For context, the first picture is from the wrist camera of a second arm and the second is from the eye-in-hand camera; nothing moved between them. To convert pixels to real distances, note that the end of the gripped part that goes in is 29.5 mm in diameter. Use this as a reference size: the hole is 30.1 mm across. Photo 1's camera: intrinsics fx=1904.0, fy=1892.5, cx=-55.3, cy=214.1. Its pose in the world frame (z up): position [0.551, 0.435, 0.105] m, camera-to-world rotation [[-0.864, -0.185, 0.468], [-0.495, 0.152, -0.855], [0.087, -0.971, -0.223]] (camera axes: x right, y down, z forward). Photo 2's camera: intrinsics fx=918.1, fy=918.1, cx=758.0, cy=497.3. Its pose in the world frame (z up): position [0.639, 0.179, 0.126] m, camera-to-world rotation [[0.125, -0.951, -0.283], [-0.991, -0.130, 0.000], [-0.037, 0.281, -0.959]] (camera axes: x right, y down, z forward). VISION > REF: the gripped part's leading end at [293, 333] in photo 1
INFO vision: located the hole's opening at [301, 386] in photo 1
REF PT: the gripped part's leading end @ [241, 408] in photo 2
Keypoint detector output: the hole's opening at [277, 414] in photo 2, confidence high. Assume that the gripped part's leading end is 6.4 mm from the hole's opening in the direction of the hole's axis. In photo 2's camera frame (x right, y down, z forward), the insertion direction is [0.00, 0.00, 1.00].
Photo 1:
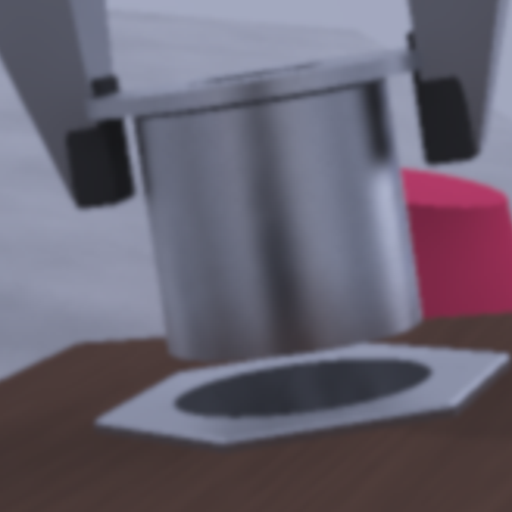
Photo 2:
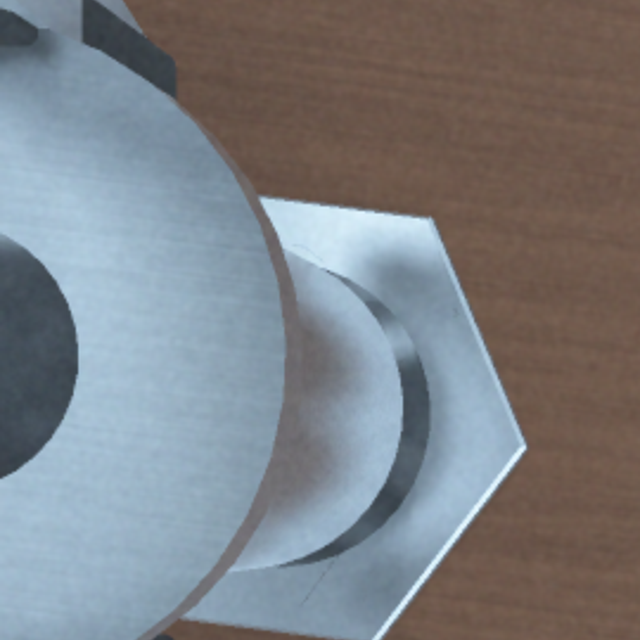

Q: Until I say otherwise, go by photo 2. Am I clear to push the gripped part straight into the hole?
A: Yes. It's lined up and straight, so push it straight in.
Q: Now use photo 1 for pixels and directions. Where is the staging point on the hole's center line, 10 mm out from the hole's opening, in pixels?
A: [288, 303]
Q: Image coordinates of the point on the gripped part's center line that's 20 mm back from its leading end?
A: [268, 165]
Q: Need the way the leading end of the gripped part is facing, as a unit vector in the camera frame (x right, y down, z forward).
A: [0.16, 0.98, 0.08]
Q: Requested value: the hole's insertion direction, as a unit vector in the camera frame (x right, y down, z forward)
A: [0.16, 0.98, 0.08]
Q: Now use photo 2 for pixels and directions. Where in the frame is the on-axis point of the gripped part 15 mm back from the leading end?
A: [129, 388]
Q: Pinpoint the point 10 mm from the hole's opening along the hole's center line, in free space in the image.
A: [217, 403]
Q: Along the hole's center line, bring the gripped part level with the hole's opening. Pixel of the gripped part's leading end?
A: [278, 414]
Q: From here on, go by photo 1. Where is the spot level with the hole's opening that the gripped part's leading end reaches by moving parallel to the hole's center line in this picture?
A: [301, 386]
